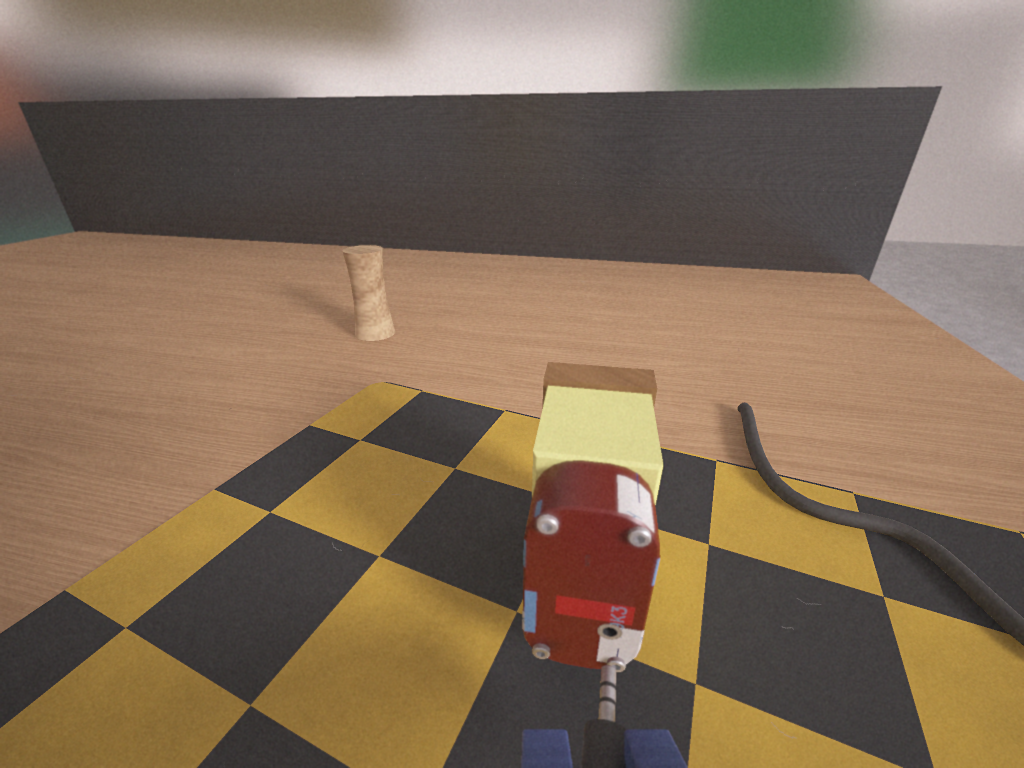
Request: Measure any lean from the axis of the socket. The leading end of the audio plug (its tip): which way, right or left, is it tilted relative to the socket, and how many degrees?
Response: Right, 2°

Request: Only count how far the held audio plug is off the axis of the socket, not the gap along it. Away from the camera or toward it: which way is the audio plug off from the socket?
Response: away

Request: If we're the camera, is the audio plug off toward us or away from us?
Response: away from us

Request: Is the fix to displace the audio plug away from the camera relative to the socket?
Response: No
